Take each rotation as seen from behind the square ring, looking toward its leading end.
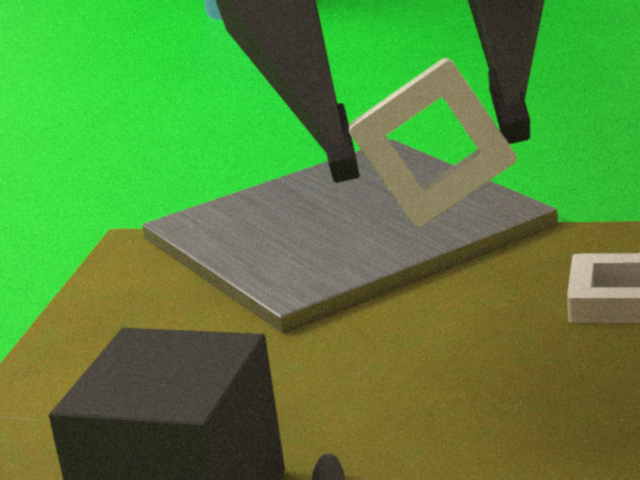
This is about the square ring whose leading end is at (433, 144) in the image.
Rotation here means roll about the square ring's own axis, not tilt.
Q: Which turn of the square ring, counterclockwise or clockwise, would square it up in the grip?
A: Counterclockwise
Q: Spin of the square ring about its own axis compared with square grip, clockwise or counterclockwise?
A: Clockwise
